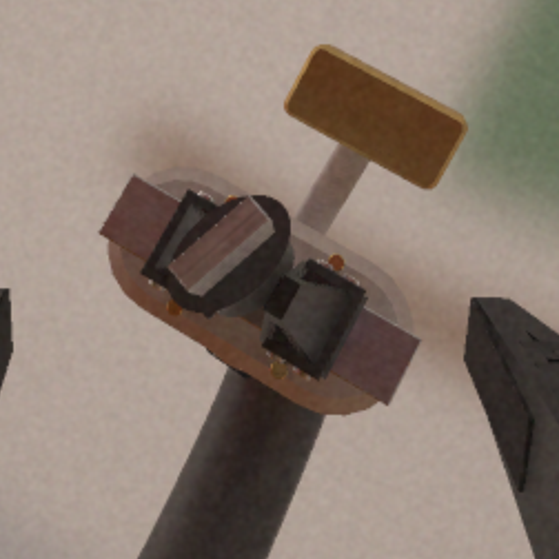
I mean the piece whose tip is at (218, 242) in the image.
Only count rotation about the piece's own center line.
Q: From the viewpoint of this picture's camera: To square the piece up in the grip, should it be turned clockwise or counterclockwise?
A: counterclockwise
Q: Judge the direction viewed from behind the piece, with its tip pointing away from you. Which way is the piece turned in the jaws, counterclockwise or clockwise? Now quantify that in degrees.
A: counterclockwise, 20 degrees
